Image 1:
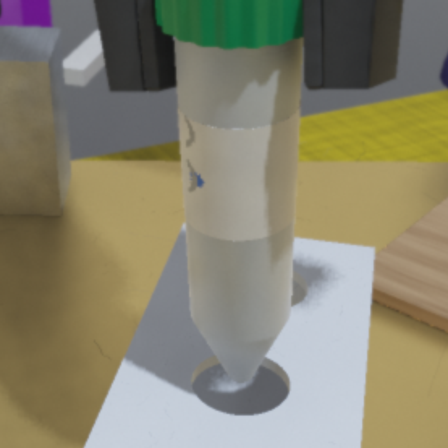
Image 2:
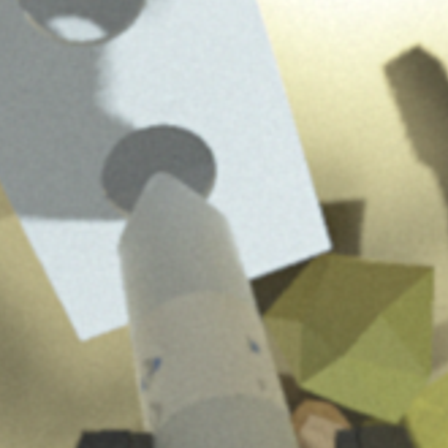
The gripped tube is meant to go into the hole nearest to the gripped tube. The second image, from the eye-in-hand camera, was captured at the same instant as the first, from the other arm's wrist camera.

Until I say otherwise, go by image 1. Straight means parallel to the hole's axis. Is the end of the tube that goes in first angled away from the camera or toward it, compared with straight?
away
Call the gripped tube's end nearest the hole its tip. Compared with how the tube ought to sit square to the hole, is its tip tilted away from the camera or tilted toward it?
Away from the camera
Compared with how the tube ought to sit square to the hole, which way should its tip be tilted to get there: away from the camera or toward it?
Toward it
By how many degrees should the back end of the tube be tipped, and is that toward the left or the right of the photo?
3°, toward the right.
